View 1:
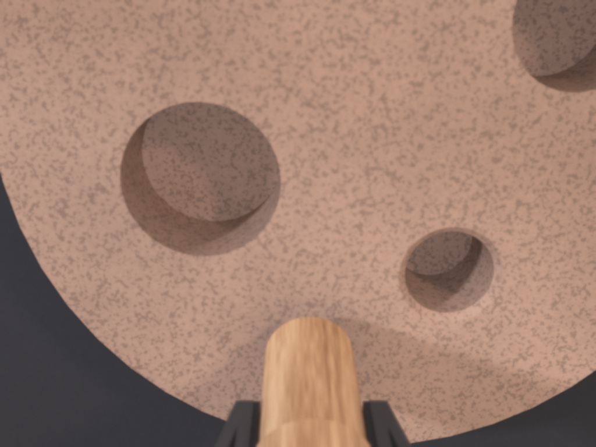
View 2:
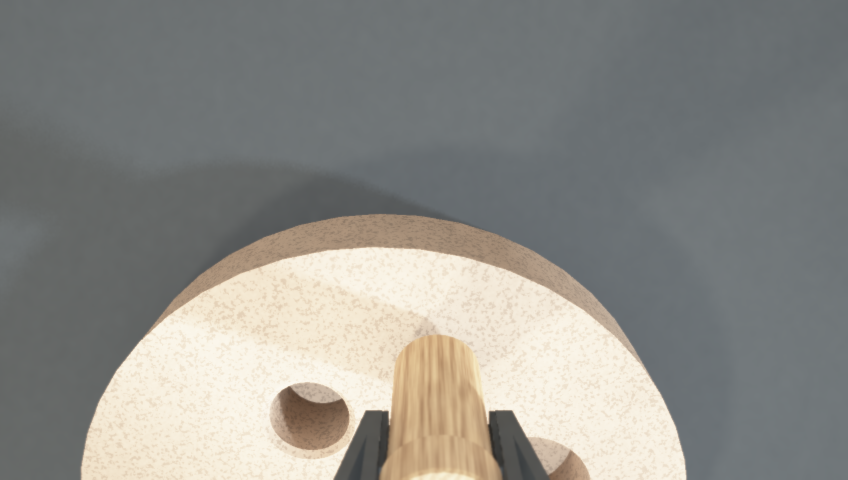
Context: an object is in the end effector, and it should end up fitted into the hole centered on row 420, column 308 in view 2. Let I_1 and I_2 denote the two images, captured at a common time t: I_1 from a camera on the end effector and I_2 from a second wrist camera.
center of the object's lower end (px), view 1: (309, 356)
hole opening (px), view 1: (450, 275)
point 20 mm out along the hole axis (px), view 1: (473, 322)
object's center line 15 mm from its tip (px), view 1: (310, 398)
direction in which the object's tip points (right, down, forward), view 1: [0.00, -0.35, 0.94]
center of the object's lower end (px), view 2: (436, 372)
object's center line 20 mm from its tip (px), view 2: (438, 429)
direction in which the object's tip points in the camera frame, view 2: [0.00, -0.35, 0.94]
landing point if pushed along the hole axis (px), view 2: (436, 360)
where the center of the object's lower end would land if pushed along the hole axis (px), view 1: (308, 343)
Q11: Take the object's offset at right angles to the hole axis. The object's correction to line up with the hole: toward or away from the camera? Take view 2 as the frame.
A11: Away
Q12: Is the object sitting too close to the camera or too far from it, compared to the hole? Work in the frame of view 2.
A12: Too close
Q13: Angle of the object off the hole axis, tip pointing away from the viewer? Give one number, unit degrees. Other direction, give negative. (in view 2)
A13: 0
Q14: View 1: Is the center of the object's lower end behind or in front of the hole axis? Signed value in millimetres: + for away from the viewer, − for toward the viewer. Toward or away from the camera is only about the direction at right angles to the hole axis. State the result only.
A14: 8.2
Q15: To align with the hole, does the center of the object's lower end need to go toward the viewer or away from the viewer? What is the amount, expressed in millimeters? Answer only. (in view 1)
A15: 8.2 mm toward
